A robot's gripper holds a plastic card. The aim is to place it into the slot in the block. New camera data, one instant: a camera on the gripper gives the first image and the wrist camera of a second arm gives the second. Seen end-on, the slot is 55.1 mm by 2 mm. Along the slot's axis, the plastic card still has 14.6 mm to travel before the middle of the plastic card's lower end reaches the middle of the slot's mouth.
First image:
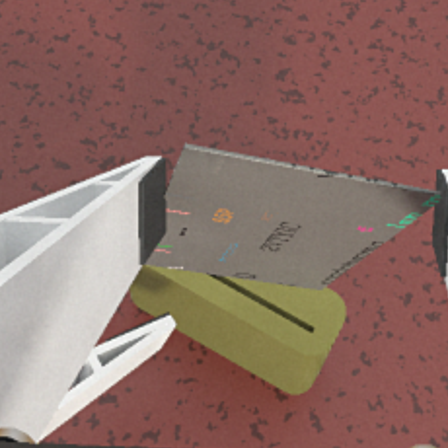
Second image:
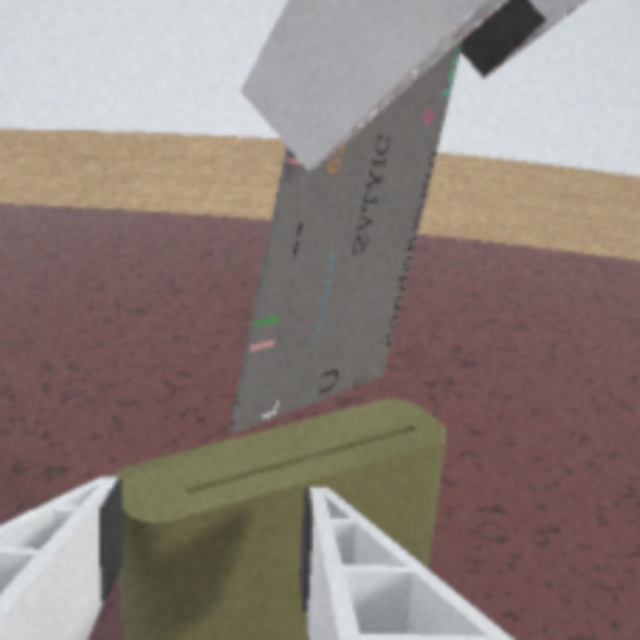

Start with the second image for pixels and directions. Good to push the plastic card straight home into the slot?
No. Swing the plastic card's top 10 deg left and 7 deg towards the camera, pivoting on its leading end. Roll it 25 deg clockwise, as seen from its top. Shift the plastic card 1.1 mm left and 2.0 mm away from the camera. Then slide it straight in.
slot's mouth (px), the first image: (234, 286)
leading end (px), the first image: (231, 276)
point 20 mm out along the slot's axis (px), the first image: (236, 263)
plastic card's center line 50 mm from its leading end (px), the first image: (275, 224)
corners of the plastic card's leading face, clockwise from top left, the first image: (141, 261), (316, 286), (316, 289), (141, 264)
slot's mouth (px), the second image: (307, 457)
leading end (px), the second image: (314, 401)
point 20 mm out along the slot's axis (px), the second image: (310, 372)
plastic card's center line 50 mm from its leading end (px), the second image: (370, 155)
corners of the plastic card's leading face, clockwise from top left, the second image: (234, 430), (376, 376), (379, 378), (238, 432)
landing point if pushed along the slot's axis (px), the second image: (312, 463)
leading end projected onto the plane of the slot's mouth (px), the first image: (230, 292)
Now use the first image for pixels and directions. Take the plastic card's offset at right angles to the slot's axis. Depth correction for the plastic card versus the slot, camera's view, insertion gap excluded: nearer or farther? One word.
farther
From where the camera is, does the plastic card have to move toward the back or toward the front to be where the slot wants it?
back
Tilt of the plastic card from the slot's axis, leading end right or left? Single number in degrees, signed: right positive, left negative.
-11
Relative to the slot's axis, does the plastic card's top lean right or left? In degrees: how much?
right, 11 deg
